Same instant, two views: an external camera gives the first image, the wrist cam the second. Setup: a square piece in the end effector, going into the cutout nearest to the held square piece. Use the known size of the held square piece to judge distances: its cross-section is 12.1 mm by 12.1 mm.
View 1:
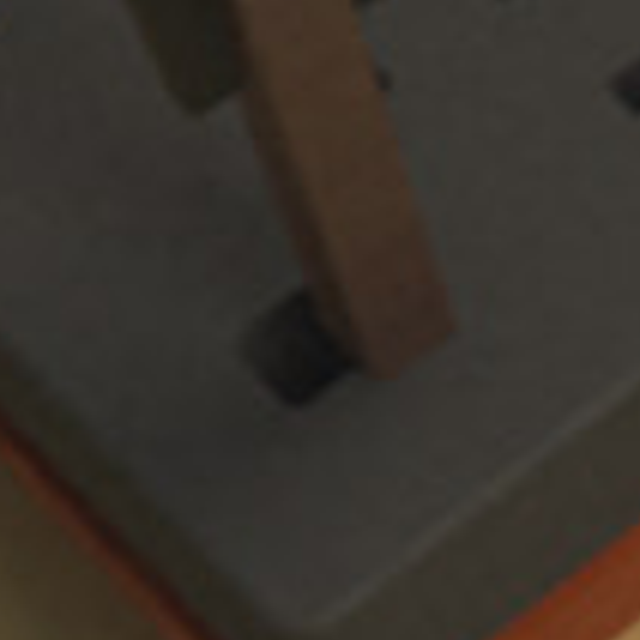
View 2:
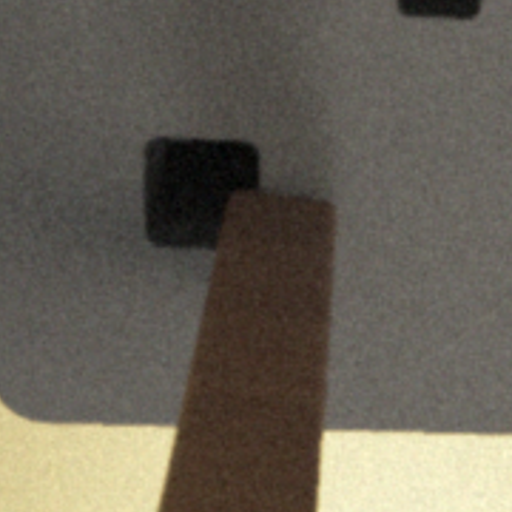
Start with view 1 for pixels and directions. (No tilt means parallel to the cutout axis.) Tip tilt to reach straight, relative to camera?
6° toward the camera.
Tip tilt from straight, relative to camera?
6° away from the camera.
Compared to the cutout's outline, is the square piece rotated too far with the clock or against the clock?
with
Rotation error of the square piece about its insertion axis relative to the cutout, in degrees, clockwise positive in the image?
+4
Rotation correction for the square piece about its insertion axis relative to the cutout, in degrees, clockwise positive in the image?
-4
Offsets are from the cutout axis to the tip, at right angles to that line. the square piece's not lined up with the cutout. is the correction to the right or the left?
to the left
